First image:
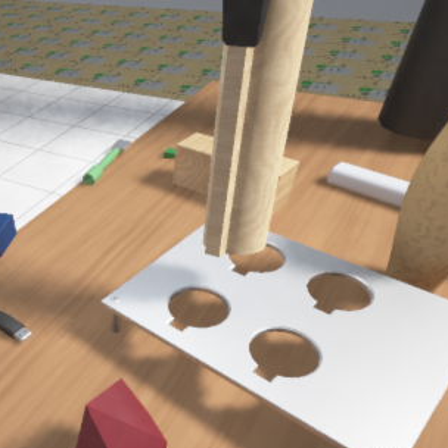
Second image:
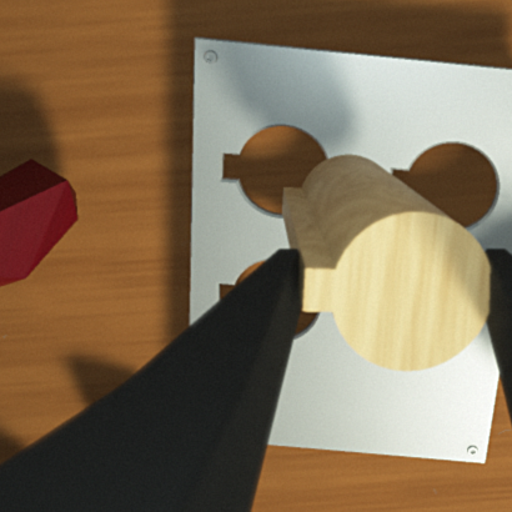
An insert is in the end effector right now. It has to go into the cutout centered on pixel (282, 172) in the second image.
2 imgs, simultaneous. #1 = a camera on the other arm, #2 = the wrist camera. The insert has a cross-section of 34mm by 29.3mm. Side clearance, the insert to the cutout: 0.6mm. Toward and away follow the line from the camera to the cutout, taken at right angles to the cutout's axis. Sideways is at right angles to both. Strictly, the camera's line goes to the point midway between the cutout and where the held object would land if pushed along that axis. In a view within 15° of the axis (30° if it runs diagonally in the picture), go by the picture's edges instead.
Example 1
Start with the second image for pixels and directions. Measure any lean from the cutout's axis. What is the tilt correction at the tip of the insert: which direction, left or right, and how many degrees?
Right, 7°

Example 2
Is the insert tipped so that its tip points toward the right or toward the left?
Its tip points toward the left.

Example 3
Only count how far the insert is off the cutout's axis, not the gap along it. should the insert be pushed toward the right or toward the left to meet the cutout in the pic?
toward the left

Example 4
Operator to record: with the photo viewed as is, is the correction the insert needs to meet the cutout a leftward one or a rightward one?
Leftward

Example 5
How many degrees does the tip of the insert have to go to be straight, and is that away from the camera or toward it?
11°, toward the camera
